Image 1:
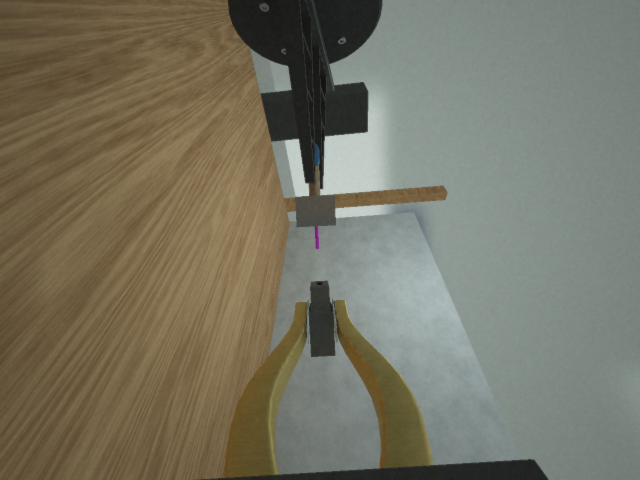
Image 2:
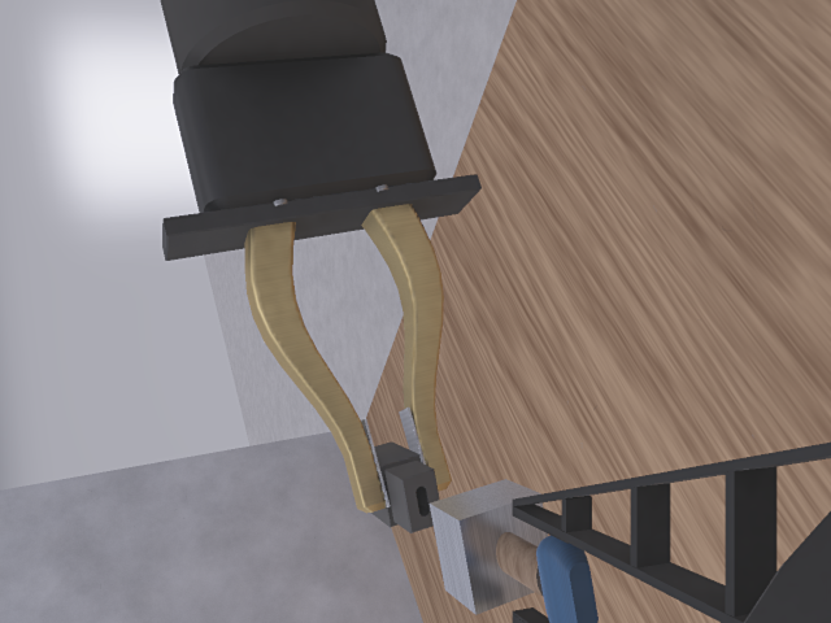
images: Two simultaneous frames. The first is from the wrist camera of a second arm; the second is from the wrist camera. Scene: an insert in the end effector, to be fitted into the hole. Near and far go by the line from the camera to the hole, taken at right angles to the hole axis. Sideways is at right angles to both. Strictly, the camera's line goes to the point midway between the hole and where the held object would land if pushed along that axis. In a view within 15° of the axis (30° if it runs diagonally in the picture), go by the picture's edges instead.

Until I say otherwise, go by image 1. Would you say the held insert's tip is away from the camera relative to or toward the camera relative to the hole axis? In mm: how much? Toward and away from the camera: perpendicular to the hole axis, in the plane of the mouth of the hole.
0 mm
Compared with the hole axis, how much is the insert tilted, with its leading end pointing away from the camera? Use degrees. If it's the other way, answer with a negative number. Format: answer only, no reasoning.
0.2
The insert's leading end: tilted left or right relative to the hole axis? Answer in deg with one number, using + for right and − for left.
0.0
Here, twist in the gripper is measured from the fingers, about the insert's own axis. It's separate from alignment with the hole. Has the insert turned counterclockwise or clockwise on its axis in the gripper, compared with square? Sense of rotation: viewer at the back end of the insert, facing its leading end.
counterclockwise
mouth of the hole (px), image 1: (319,283)
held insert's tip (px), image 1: (317,248)
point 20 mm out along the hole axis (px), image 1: (317,249)
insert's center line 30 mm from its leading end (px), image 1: (314,197)
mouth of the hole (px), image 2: (423,501)
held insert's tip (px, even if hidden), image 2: (453,520)
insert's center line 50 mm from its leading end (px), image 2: (559,582)
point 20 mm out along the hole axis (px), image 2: (452,519)
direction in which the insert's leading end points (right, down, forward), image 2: [-0.38, 0.00, 0.93]
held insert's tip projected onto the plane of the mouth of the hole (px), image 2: (423,502)
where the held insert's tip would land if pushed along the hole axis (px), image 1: (319,283)
